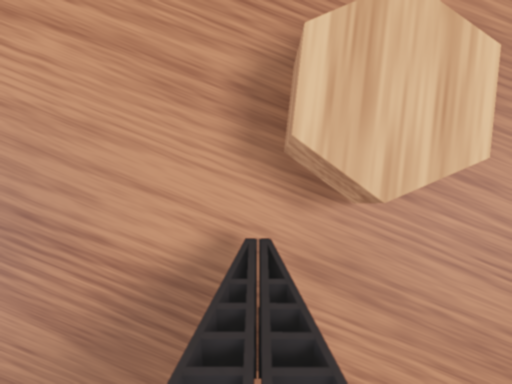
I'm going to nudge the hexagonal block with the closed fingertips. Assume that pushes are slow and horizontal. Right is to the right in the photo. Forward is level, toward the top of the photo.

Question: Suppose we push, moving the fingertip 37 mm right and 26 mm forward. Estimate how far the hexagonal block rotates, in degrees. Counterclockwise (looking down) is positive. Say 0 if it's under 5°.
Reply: 23

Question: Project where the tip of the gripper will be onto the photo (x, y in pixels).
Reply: (385, 170)

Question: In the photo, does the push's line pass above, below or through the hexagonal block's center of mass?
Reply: Below it
